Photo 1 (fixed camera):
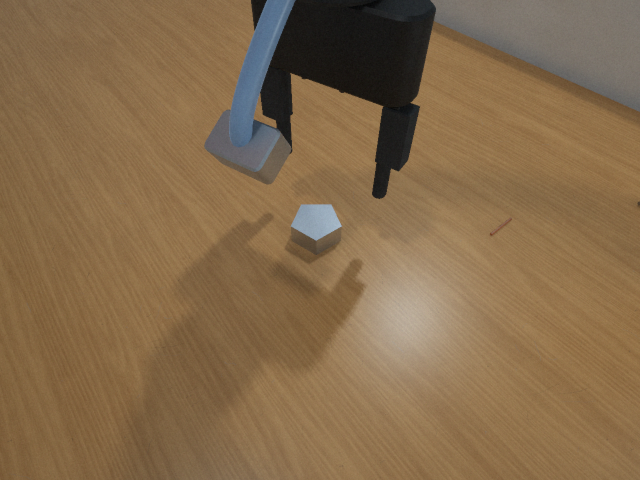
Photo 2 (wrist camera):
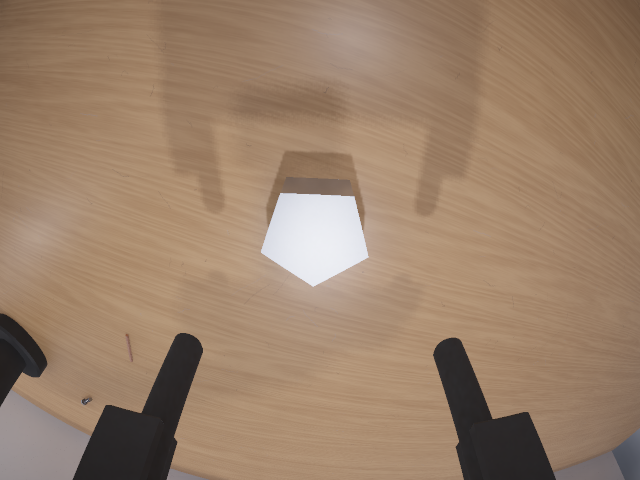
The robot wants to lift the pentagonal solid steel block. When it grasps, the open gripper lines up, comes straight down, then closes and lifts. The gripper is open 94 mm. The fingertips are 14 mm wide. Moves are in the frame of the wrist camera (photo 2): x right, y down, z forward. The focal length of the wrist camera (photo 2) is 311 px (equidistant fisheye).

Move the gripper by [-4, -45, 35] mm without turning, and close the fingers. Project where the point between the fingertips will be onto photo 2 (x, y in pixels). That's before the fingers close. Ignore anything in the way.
[311, 237]

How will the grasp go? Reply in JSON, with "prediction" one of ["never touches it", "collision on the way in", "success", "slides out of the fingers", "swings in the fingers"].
{"prediction": "success"}

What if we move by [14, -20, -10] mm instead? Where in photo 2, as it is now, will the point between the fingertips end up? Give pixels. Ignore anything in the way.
[359, 308]

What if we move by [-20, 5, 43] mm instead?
[280, 333]
